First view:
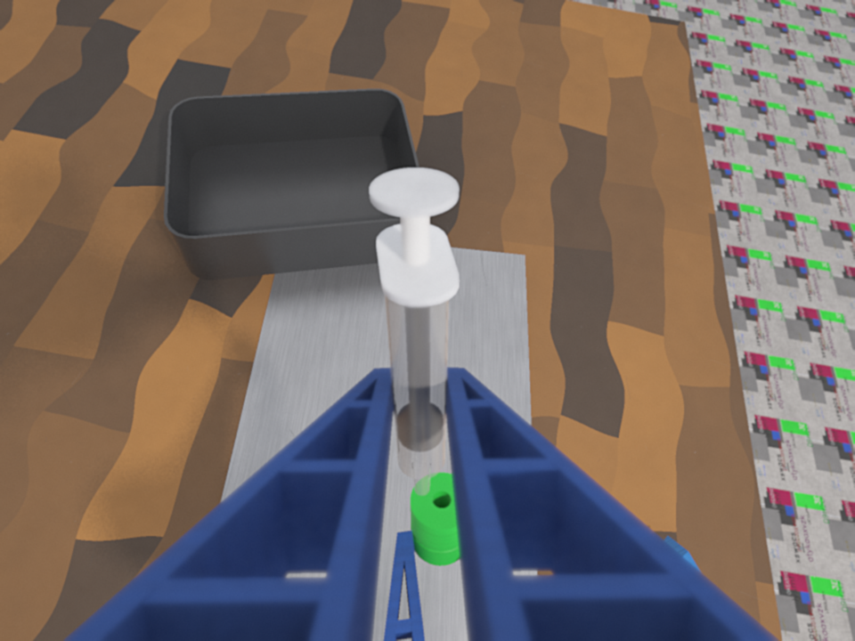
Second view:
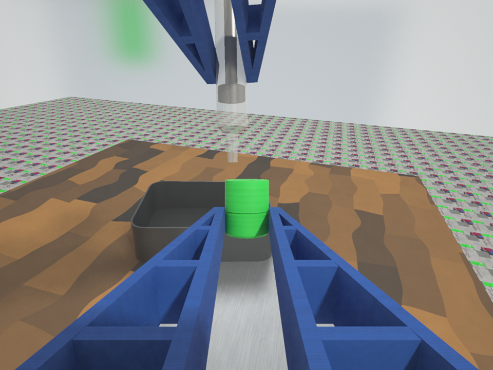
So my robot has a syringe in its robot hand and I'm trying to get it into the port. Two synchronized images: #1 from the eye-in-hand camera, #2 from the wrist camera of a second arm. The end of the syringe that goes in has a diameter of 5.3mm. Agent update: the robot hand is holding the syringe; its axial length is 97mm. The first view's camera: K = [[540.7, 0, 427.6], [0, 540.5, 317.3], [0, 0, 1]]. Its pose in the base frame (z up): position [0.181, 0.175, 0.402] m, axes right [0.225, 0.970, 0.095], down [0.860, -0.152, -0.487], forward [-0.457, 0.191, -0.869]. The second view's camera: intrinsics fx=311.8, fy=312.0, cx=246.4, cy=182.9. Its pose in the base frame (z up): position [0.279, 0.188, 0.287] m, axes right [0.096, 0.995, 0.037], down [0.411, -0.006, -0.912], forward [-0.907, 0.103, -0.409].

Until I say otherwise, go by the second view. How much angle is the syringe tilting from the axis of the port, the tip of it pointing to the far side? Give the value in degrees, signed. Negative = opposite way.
0

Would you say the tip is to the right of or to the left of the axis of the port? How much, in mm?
6.1 mm left

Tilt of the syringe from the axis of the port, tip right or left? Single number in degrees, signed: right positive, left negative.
1
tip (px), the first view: (422, 489)
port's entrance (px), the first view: (441, 499)
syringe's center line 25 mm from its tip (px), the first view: (420, 436)
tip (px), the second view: (232, 162)
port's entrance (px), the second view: (246, 180)
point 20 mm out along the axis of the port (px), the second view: (246, 134)
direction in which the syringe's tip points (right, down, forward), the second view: [0.02, 1.00, 0.06]
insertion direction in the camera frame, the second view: [0.00, 1.00, 0.06]
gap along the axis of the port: 7.8 mm
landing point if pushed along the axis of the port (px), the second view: (232, 180)
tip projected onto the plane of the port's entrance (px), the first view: (421, 503)

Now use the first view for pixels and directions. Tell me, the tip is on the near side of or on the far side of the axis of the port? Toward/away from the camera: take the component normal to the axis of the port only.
near side

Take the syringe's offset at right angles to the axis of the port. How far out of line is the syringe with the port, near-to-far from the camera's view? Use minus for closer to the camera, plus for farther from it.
-1.4 mm
